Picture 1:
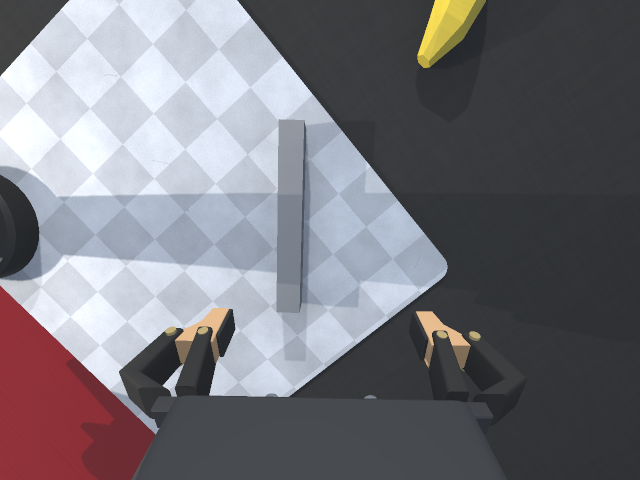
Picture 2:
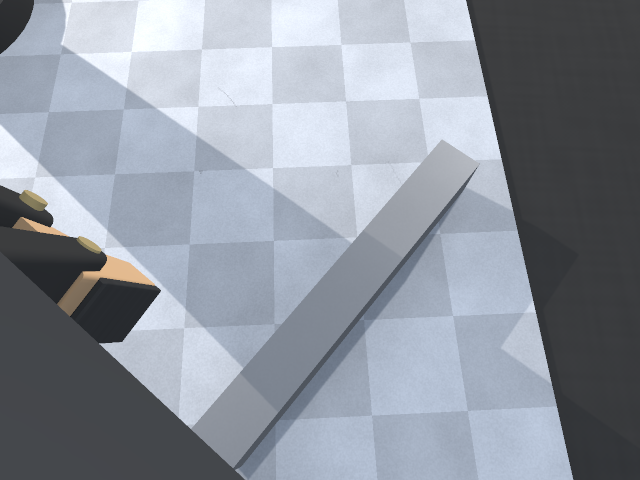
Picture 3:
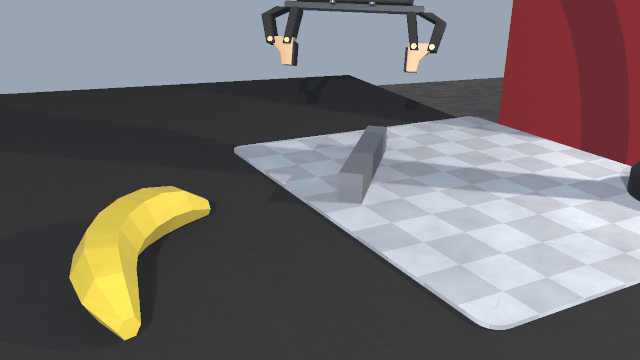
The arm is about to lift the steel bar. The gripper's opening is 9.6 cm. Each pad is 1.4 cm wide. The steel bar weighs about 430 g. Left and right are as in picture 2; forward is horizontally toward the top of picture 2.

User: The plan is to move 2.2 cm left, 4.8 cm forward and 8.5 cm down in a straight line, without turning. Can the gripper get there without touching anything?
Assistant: No.
